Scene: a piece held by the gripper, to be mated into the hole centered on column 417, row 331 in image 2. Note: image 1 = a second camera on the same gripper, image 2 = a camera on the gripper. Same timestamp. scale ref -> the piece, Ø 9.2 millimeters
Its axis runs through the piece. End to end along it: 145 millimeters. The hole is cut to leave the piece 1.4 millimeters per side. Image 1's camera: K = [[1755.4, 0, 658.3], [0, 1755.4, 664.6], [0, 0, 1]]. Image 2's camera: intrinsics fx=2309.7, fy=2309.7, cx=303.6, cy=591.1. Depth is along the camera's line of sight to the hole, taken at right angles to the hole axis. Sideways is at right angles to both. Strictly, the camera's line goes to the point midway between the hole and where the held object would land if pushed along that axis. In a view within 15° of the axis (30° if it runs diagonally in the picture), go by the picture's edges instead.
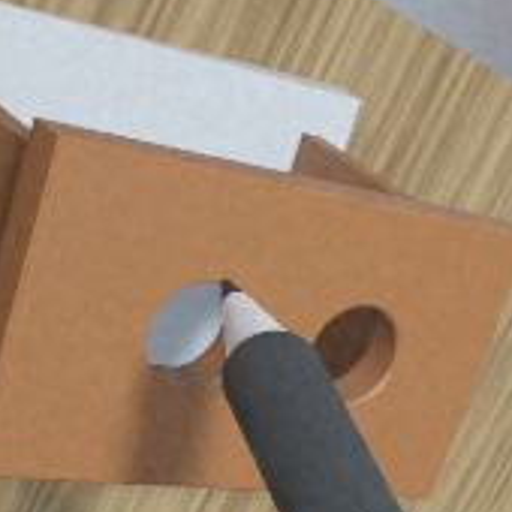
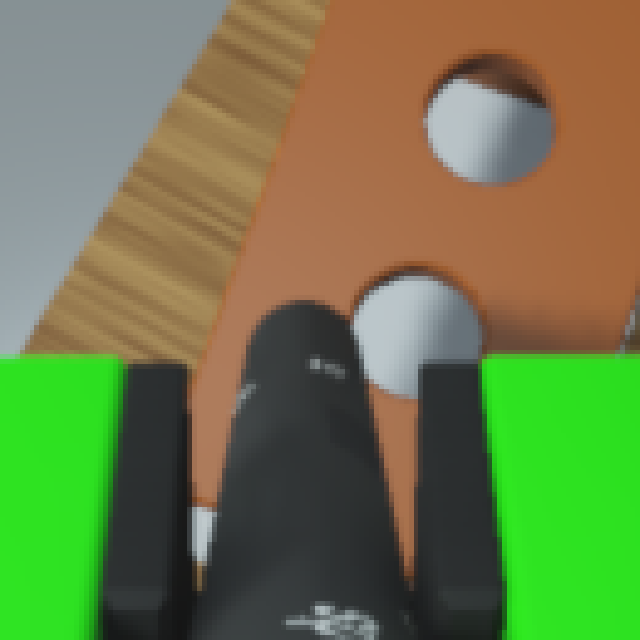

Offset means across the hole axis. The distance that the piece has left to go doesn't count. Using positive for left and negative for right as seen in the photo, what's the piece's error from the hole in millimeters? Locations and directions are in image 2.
+10.0 mm
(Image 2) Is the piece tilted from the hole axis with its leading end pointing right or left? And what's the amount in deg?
1° left
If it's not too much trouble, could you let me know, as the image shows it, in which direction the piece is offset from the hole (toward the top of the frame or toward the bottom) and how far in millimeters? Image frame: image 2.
Toward the bottom of the frame, 1.6 mm
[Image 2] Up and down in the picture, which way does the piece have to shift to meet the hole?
Up
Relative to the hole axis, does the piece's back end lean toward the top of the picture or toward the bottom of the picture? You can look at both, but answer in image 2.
down
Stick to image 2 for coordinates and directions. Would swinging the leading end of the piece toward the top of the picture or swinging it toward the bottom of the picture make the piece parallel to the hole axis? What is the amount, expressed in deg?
18° down
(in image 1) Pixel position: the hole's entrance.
(200, 337)
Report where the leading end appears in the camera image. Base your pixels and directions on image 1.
(225, 282)
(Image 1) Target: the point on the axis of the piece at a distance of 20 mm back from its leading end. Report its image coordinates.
(277, 387)
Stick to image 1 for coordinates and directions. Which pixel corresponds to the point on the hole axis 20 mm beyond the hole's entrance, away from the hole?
(306, 425)
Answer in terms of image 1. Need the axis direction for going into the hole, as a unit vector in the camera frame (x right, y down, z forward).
[-0.66, -0.53, 0.54]
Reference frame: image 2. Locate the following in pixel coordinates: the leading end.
(304, 332)
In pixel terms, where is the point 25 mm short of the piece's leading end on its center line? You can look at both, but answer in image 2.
(304, 370)
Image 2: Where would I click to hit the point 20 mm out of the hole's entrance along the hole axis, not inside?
(425, 283)
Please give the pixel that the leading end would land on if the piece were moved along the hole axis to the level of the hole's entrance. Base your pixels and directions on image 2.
(305, 349)
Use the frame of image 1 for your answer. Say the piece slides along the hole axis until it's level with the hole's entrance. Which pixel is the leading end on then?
(184, 250)
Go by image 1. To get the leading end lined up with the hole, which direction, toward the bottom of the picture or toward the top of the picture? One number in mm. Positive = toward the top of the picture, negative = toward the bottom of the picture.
-5.9
